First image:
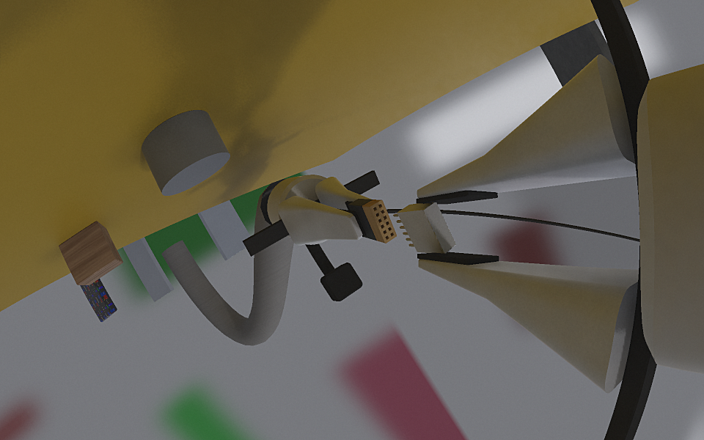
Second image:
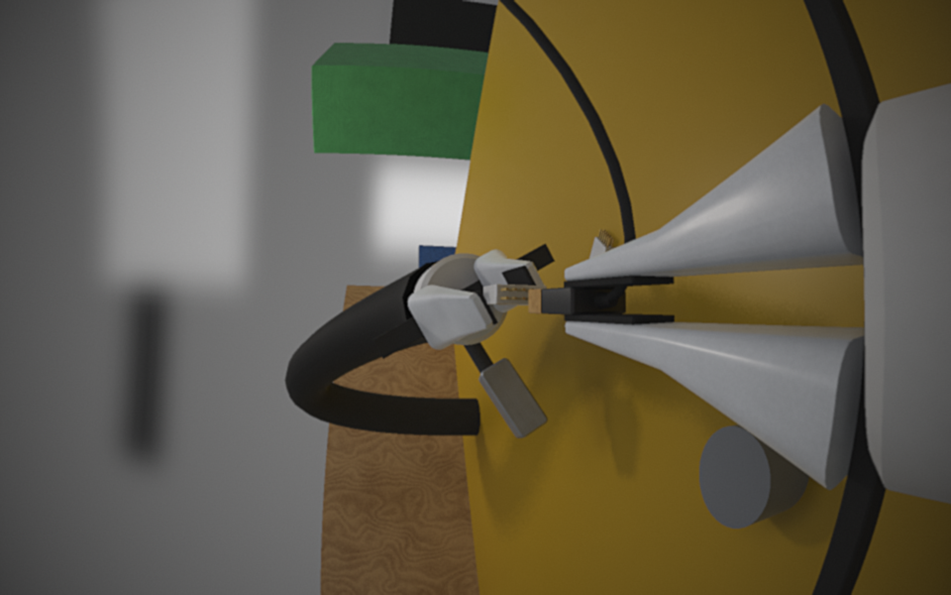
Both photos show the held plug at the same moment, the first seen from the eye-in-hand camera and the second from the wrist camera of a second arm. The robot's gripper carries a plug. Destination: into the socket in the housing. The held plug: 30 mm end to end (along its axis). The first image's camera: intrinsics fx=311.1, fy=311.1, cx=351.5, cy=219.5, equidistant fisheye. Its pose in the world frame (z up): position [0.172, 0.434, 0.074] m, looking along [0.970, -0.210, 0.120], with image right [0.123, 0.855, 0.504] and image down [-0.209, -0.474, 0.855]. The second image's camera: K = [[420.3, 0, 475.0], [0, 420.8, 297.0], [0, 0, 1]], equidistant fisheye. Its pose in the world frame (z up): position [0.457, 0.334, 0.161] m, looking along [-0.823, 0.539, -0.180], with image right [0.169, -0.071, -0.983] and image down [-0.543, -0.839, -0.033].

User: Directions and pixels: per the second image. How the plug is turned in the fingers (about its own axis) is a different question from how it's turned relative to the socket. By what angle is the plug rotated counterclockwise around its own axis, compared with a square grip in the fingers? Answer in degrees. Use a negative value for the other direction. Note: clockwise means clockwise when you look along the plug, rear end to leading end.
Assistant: 30
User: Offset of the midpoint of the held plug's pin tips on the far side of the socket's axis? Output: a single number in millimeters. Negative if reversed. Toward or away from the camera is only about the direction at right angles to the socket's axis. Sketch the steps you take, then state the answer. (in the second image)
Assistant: The second image: leading end at (528, 294), socket at (555, 301)
The first image: leading end at (404, 228), socket at (383, 221)
Let g be the gap along the axis, d the offset away from the second image's camera, and s the offset downward in the second image
s ≈ -3.0 mm
In the second image it looks 10.4 mm out along the axis: 0.53 g - 0.85 d - 0.02 s = 10.4
In the first image it looks 1.4 mm across the axis (down is positive): -0.81 d + 0.59 s = 1.4
Solving: g = 13.2 mm, d = -3.9 mm
Answer: -3.9
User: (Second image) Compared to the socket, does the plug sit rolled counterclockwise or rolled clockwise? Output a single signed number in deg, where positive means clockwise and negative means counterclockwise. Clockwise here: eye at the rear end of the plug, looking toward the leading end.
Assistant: -2
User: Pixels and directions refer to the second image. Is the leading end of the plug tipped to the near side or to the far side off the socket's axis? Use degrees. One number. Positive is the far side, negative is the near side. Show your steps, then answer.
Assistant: Leading end at (528, 294)
20 mm back along its center line: (513, 295)
If it were straight, that would be at (506, 295)
The difference has a component of 5.9 px to the far side
At about 2.05 px/mm, that's 5.9 / 2.05 = 2.9 mm
Its rear end leans asin(2.9 / 20) = 8° that way, so its leading end points to the near side
Answer: -8
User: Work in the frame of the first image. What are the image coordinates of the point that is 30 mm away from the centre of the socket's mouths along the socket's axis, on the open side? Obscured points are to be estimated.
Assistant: (418, 228)
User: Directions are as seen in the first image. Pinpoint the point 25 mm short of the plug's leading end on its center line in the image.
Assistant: (433, 228)
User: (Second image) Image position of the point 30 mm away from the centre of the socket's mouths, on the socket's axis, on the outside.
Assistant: (518, 301)
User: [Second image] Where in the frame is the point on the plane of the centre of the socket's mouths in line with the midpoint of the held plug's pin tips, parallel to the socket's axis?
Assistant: (545, 293)
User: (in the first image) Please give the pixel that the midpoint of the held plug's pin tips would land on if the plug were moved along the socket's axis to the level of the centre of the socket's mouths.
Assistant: (390, 225)
